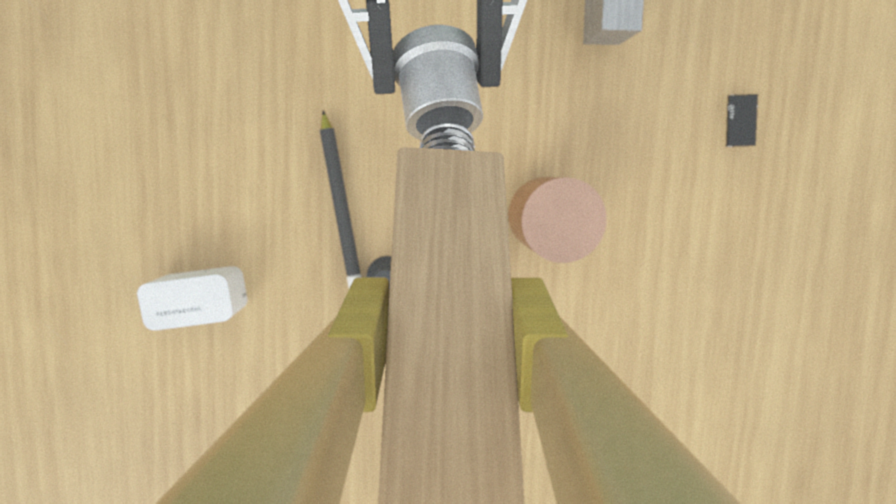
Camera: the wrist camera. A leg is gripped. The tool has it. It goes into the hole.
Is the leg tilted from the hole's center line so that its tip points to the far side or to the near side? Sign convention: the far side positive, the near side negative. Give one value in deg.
12.6
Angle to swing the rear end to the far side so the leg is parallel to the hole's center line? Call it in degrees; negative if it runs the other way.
12.6
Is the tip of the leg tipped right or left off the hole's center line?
right
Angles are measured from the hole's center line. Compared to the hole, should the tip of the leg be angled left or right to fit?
Left.
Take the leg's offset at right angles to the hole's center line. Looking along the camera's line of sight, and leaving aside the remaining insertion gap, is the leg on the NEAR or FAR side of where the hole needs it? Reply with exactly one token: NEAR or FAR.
FAR
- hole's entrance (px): (444, 122)
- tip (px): (447, 140)
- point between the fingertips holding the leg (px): (447, 309)
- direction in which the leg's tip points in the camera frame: [0.00, -0.86, 0.52]
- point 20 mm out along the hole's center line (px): (454, 185)
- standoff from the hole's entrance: 4.4 mm
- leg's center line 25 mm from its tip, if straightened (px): (459, 220)
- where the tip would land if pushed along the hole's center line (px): (445, 127)
